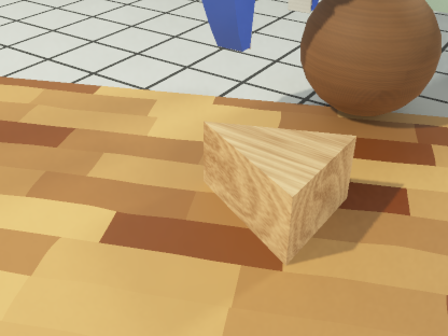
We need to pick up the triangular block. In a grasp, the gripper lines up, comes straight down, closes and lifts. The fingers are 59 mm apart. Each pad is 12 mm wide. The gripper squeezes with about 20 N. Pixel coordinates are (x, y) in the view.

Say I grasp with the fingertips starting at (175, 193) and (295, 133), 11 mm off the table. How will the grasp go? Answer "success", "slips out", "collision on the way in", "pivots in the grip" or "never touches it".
success
